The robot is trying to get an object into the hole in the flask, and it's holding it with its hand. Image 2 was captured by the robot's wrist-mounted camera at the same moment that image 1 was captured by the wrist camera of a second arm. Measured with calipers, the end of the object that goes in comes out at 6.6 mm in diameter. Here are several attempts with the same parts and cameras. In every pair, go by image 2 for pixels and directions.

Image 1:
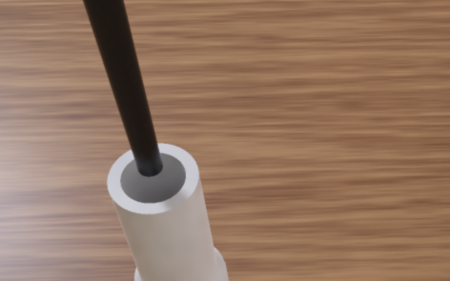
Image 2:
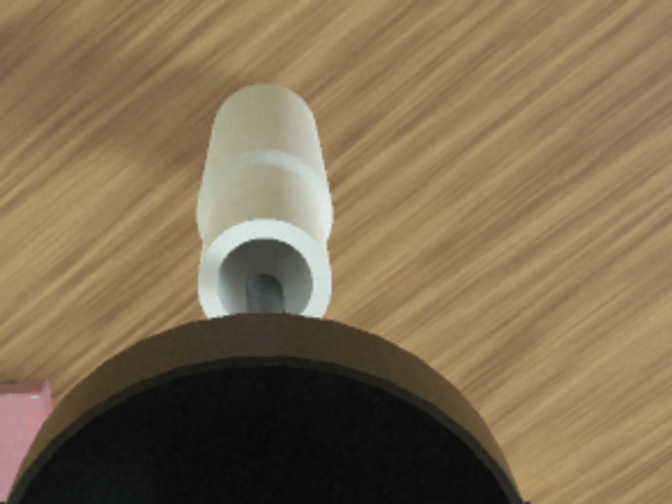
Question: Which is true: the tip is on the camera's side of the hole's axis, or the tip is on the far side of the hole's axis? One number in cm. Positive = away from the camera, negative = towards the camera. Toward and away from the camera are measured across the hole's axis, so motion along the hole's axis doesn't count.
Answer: 0.00
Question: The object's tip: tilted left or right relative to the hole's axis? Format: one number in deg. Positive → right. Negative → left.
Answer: 0
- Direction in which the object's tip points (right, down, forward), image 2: [0.00, -0.34, 0.94]
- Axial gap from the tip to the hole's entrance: 0.34 cm

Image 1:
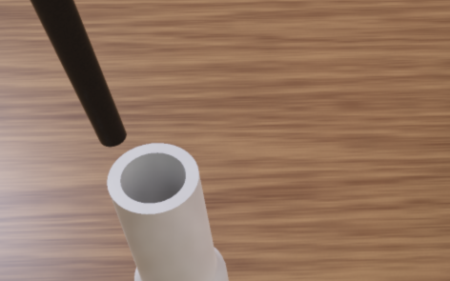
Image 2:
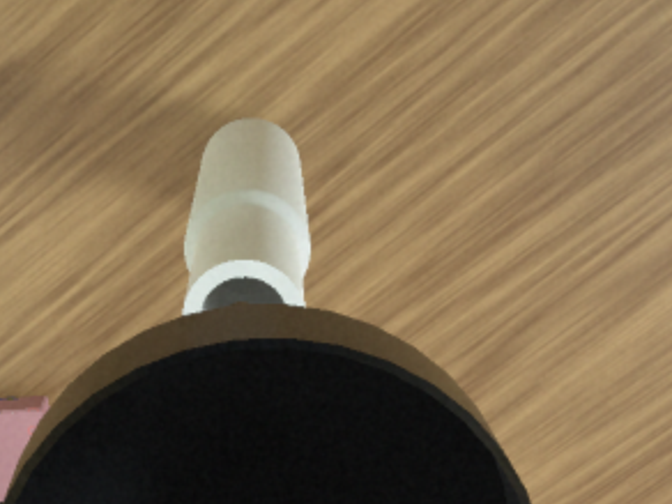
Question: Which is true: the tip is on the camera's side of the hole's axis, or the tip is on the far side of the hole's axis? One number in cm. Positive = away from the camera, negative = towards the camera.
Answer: -0.63
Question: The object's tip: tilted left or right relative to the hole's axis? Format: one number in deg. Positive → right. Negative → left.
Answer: -2
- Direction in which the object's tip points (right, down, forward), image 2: [-0.04, -0.28, 0.96]
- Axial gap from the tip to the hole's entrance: 1.88 cm
